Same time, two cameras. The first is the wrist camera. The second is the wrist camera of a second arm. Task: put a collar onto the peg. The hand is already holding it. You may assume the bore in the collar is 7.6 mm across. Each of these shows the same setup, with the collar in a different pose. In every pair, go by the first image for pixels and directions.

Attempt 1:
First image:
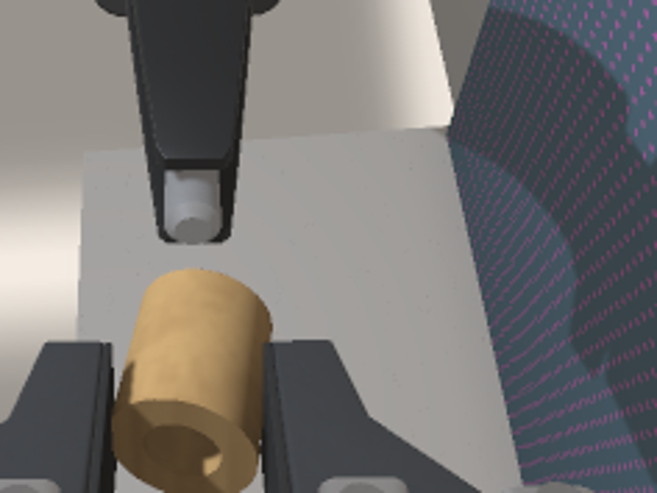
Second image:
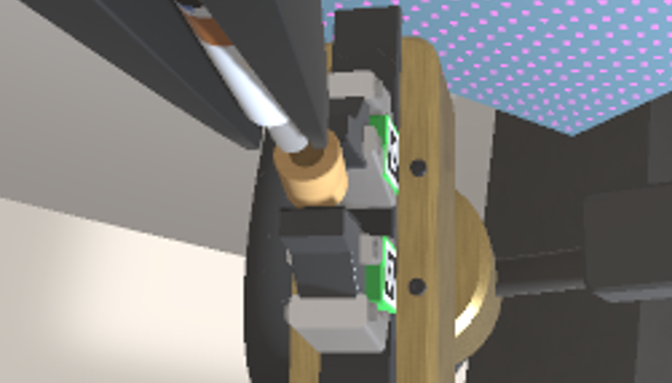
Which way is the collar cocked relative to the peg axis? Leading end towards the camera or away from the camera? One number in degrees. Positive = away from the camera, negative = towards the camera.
0
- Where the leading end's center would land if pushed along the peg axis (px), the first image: x=203, y=228
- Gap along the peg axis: 12.1 mm

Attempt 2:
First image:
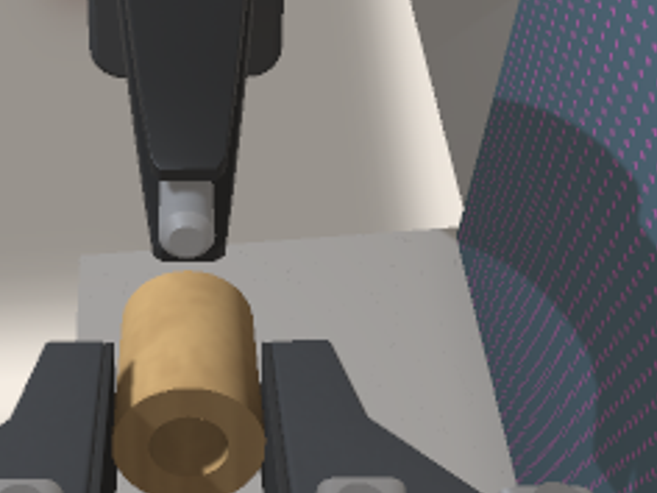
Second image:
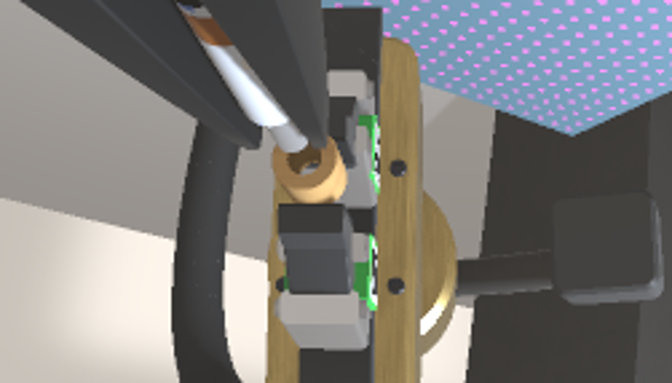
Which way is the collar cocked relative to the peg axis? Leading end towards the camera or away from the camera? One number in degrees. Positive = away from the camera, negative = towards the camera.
0
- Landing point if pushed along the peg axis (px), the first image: x=186, y=242
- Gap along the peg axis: 12.4 mm
